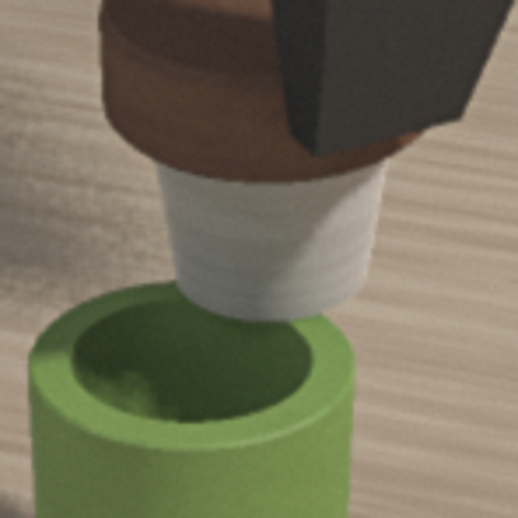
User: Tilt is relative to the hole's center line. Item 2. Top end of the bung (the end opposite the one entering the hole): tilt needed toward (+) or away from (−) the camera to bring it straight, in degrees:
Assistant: -2°
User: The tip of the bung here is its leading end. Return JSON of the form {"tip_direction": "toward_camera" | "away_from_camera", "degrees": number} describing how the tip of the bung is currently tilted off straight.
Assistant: {"tip_direction": "away_from_camera", "degrees": 2}
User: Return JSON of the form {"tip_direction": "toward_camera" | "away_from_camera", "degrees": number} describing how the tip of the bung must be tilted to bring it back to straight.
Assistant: {"tip_direction": "toward_camera", "degrees": 2}
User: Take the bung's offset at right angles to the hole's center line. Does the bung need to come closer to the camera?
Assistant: Yes.
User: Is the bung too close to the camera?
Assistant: No.
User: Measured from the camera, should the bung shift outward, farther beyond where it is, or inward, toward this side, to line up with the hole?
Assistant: Inward
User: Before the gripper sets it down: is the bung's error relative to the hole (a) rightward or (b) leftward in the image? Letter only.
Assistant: a
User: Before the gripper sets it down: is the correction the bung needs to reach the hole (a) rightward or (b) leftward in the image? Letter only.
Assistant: b
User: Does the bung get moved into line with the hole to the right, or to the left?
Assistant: left
